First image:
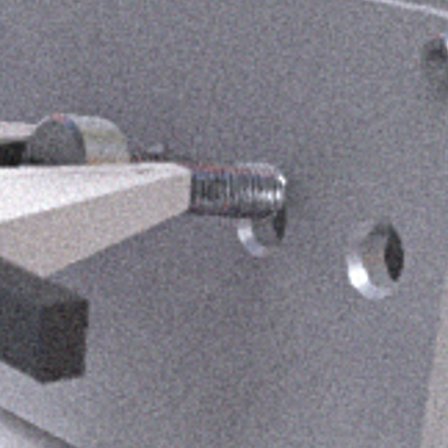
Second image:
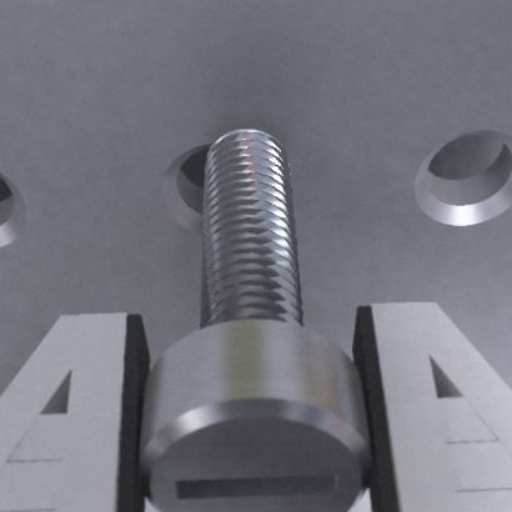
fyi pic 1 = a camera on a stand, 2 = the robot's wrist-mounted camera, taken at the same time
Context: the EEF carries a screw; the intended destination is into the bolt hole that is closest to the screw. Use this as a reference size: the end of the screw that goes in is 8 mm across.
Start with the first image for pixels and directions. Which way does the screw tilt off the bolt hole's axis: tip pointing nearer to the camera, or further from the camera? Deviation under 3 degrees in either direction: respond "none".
none

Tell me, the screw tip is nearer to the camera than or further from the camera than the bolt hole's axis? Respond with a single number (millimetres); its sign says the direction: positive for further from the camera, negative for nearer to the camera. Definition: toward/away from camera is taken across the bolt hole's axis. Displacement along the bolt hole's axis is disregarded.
-4

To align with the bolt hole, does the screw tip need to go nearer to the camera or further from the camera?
Further

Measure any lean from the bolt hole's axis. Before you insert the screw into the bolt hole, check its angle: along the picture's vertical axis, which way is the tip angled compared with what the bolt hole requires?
Down
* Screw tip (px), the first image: [268, 192]
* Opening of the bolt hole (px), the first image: [260, 217]
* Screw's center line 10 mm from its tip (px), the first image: [212, 187]
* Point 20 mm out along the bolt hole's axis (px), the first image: [147, 220]
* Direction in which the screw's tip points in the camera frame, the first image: [0.79, -0.01, 0.61]
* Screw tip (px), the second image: [247, 165]
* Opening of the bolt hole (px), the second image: [220, 193]
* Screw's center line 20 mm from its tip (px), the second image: [251, 308]
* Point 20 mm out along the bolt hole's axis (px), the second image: [222, 346]
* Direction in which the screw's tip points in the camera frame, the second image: [-0.05, -0.76, 0.65]
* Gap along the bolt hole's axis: 2 mm
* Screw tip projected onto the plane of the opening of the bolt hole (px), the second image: [246, 154]
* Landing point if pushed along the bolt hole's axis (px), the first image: [277, 192]
